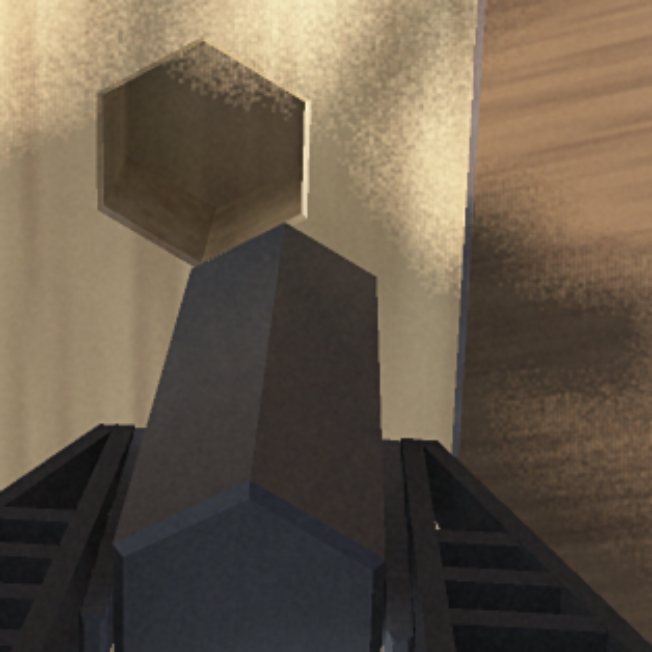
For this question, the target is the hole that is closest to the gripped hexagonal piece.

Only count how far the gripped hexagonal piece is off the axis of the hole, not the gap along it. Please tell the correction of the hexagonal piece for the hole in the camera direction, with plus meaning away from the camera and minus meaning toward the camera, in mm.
-13 mm

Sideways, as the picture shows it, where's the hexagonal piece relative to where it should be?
Too far right

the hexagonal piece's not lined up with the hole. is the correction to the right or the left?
to the left

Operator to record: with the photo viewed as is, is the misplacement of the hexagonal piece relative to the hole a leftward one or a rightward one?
Rightward
